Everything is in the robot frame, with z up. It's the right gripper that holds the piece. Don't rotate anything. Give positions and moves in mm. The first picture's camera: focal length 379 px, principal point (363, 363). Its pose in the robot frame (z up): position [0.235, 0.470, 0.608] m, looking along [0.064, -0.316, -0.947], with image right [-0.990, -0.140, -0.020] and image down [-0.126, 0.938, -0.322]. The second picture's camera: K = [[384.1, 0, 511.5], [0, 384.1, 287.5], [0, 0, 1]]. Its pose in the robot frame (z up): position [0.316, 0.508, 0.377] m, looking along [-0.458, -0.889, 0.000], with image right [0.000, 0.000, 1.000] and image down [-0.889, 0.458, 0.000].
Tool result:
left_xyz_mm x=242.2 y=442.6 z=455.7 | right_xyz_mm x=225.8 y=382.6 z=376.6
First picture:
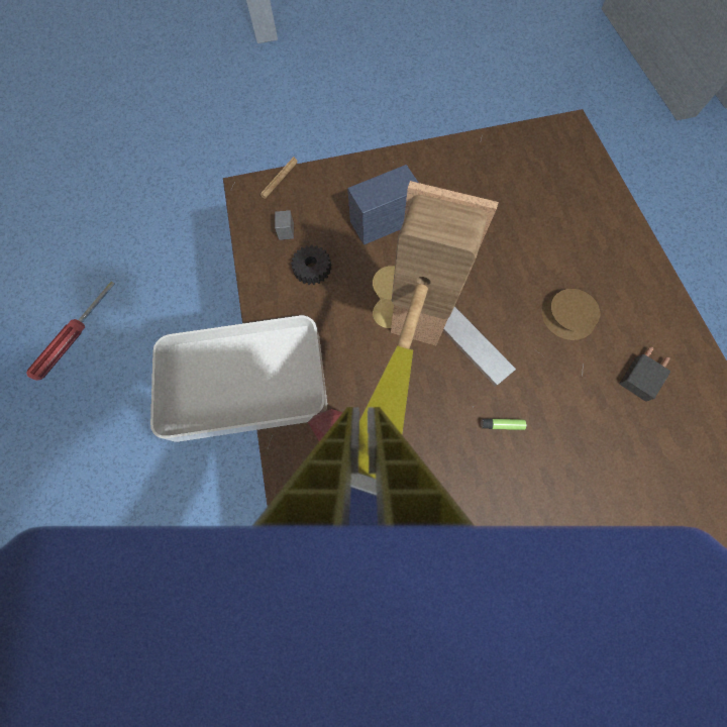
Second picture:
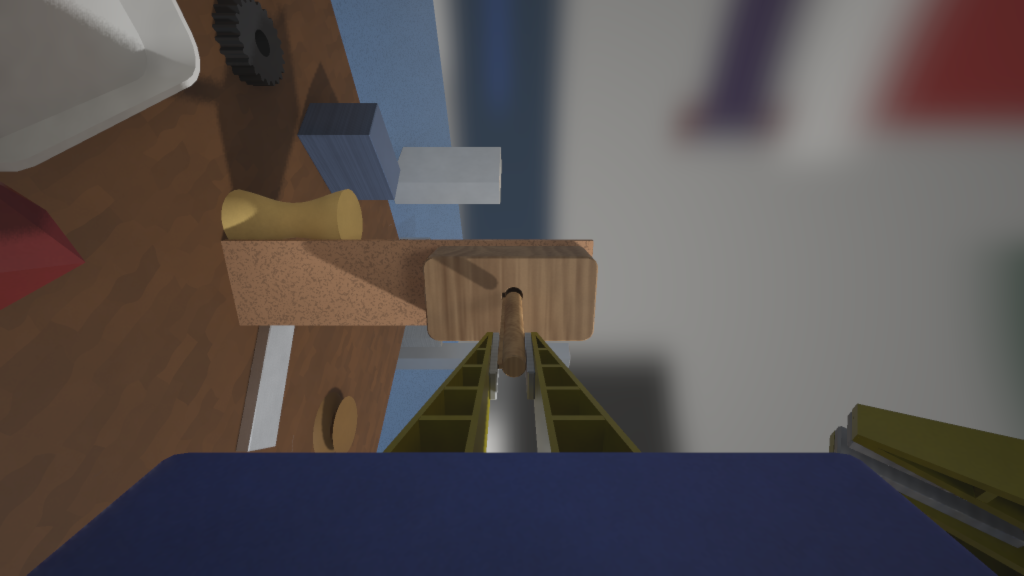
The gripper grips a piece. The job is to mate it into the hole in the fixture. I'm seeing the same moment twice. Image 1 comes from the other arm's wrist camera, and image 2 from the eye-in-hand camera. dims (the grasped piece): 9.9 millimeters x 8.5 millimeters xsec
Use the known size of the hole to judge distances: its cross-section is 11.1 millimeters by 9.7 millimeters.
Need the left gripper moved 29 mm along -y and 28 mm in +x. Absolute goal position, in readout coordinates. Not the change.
x=270.2 y=413.6 z=455.7
